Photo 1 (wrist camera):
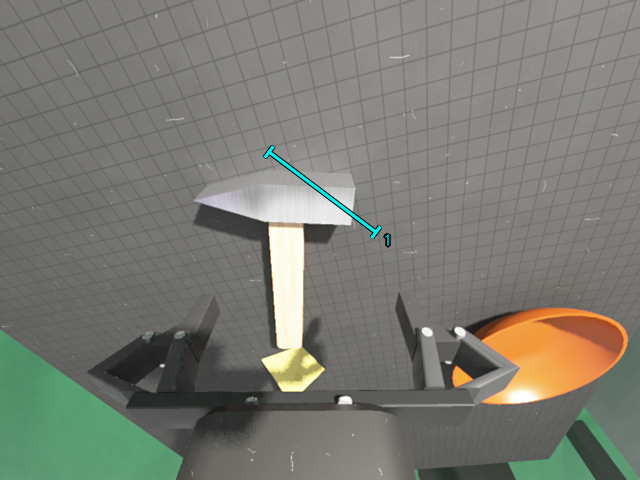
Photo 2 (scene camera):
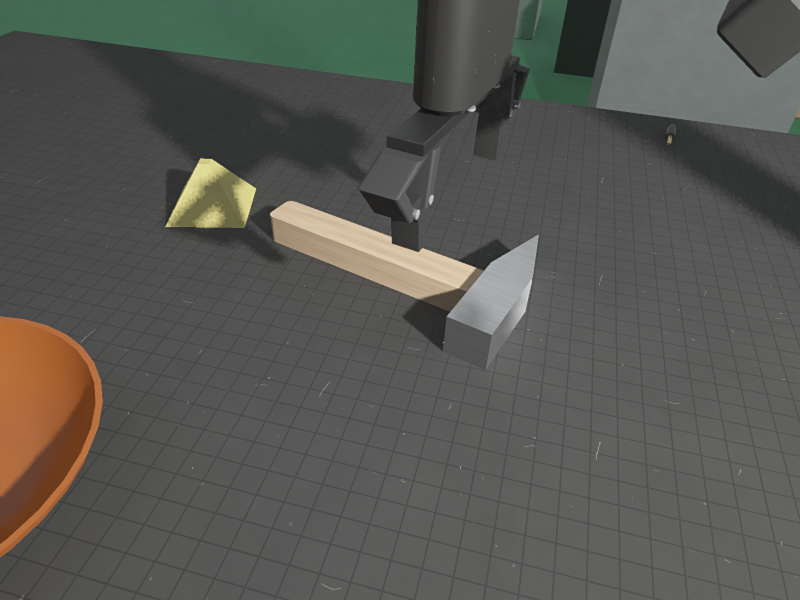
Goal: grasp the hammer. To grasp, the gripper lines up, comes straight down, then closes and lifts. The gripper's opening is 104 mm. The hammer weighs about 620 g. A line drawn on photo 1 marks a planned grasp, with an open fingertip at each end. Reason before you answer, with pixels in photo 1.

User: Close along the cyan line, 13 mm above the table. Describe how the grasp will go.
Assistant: Open fingertips: (269, 152) and (375, 232)
Way in: clear.
The fingers overlap it by 16 mm from their tips.
Width at the pads: 54 mm
Once gripped, the pads press on it about 20° from head-on.
Weight: about 620 g
Center of mass: (291, 206), 27 mm horizontally from the middle of where it's gripped
That's more twist than the pads can resist.
Answer: It swings in the fingers, since they grip too far from its center of mass.
